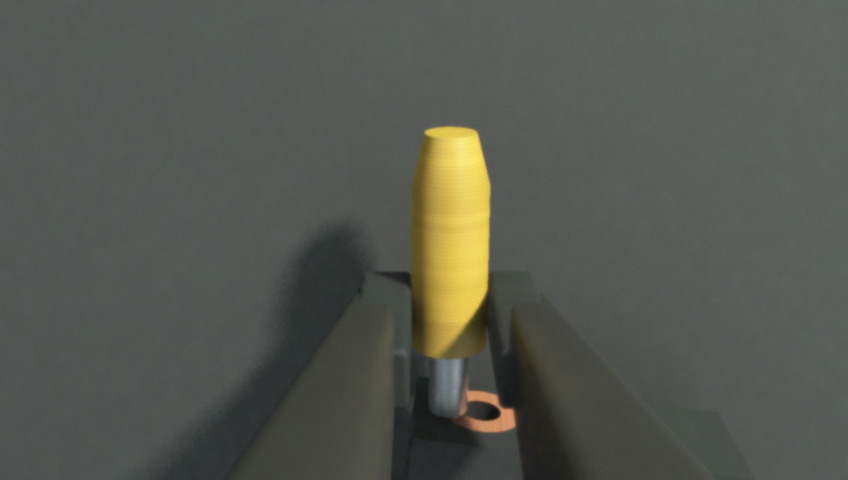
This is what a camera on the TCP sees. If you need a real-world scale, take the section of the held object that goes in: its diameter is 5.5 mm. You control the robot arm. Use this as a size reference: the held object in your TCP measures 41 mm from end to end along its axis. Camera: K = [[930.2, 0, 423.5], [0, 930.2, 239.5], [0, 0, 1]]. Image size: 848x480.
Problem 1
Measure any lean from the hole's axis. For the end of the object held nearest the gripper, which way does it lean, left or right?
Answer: left

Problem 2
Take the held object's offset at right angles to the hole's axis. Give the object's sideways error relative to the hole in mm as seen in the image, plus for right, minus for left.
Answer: -4.6 mm

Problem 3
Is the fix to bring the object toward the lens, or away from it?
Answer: Away from the lens, 2.9 mm.

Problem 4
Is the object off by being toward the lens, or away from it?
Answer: Toward the lens, 2.9 mm.

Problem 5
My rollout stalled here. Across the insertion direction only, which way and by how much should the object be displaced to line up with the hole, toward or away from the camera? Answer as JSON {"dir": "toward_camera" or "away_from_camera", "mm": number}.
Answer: {"dir": "away_from_camera", "mm": 2.9}
